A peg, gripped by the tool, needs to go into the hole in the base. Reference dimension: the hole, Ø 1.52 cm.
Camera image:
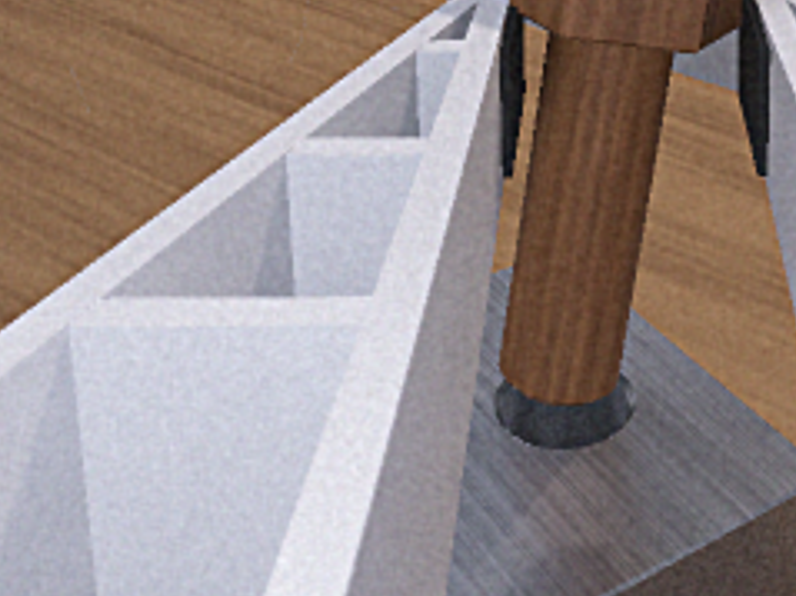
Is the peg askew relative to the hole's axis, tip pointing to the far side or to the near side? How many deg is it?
near side, 8°
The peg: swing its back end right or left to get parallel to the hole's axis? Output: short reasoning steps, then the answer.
Tip at (556, 379)
30 mm back along its center line: (595, 143)
If it were straight, that would be at (551, 157)
The difference has a component of 44.0 px right
At about 8.89 px/mm, that's 44.0 / 8.89 = 4.9 mm
Its back end leans asin(4.9 / 30) = 9° that way, so its tip points left
=> left
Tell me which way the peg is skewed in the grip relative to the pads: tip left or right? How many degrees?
left, 9°
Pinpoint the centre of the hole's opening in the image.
(564, 400)
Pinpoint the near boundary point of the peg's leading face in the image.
(558, 406)
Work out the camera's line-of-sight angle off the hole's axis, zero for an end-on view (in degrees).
51°
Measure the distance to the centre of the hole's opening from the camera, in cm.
18.3 cm
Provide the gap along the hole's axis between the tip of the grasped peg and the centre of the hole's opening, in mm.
2.3 mm
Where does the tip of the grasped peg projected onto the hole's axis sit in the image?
(564, 383)
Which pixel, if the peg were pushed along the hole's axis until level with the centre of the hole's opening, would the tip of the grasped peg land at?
(557, 396)
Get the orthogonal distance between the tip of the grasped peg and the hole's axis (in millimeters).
1.2 mm
